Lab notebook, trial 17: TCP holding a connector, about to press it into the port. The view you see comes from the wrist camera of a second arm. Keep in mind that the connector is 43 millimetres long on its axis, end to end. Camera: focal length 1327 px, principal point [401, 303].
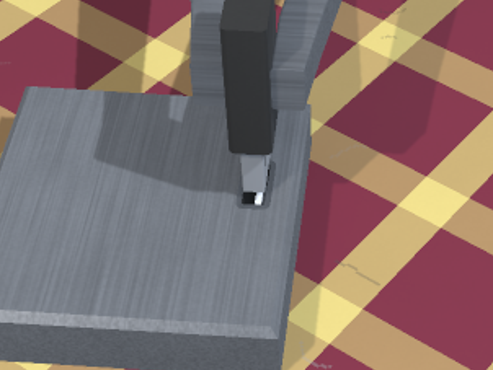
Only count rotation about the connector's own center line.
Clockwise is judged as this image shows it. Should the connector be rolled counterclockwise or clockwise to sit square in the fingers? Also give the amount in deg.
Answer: 0°
